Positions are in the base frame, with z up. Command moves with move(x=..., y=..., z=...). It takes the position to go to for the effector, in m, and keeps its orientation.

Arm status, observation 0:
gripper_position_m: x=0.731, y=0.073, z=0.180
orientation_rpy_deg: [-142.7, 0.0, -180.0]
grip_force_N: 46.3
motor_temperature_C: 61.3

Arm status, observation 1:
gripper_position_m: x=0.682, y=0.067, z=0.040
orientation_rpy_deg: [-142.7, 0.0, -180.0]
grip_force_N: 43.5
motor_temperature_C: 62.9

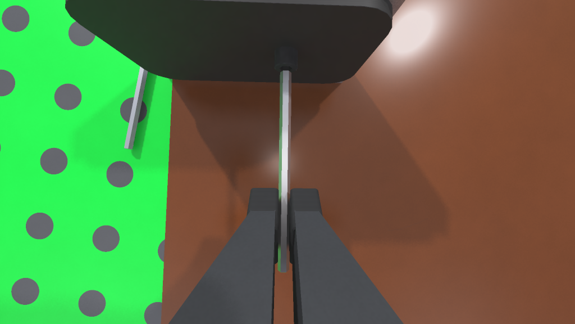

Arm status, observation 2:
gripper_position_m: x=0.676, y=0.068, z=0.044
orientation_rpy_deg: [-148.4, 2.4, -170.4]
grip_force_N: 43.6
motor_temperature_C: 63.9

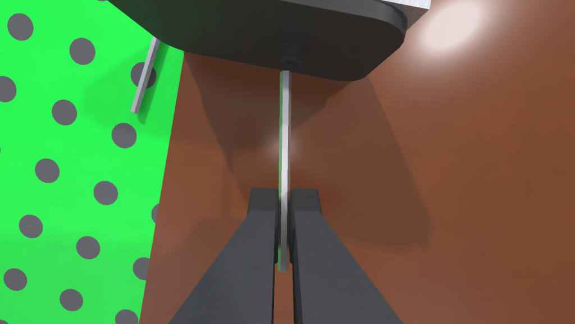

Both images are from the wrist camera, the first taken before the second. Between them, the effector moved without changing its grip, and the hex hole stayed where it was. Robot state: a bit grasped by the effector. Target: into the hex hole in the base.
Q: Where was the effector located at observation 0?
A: x=0.731, y=0.073, z=0.180
